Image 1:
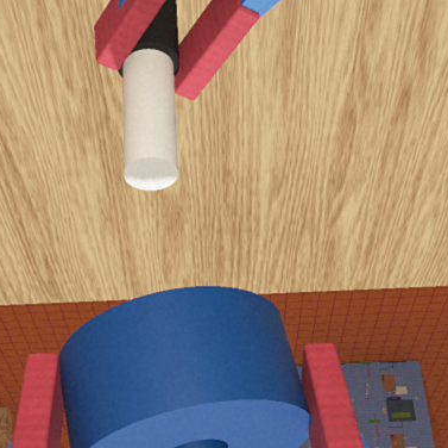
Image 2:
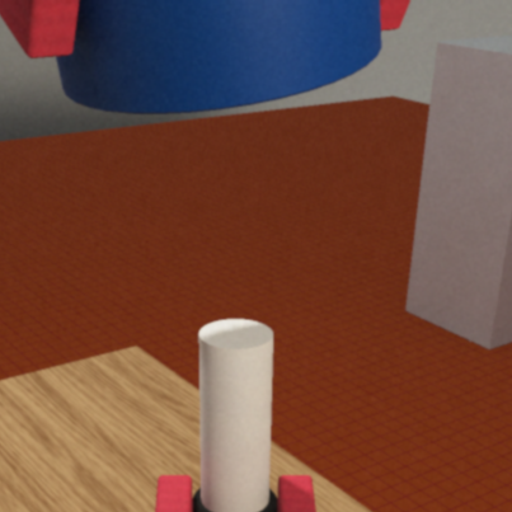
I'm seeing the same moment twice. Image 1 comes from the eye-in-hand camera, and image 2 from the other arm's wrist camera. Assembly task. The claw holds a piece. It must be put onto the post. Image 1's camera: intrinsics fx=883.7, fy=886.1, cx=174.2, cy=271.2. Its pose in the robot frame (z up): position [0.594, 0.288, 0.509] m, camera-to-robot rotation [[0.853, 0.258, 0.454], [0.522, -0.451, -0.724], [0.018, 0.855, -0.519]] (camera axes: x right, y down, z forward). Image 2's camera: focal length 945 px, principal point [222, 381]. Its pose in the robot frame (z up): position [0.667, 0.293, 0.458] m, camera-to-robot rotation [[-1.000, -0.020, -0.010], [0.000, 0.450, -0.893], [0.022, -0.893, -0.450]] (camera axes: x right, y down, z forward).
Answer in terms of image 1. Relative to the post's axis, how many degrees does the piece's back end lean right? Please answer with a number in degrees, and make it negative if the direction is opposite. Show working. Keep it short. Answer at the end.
Leading end at [171, 346]
10 mm back along its center line: [182, 398]
If it were straight, that would be at [173, 399]
The difference has a component of 9.6 px right
At about 5.91 px/mm, that's 9.6 / 5.91 = 1.6 mm
Its back end leans asin(1.6 / 10) = 9° that way, so its leading end points left
Answer: +9

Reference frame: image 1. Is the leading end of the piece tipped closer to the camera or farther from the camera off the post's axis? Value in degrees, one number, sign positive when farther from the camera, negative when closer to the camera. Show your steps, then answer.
If it were straight, the piece would be seen about 64° from end-on
It's seen about 64° from end-on
Its back end leans 64 - 64 = 0°
Answer: 0

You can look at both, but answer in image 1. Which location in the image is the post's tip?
[151, 174]

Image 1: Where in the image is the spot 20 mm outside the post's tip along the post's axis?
[153, 261]

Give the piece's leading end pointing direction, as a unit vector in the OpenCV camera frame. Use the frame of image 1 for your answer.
[-0.20, -0.84, 0.51]

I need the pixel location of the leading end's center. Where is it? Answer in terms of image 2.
[220, 63]

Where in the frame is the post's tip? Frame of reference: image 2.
[236, 333]

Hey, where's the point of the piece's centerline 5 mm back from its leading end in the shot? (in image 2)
[215, 22]

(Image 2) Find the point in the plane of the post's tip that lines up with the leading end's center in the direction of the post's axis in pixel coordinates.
[220, 338]

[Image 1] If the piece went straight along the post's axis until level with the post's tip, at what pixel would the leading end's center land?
[165, 172]

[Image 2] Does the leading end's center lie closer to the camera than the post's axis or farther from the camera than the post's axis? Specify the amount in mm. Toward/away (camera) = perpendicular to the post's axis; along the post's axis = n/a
closer, 1.7 mm

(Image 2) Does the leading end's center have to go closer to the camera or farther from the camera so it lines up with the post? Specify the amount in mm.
farther, 1.7 mm
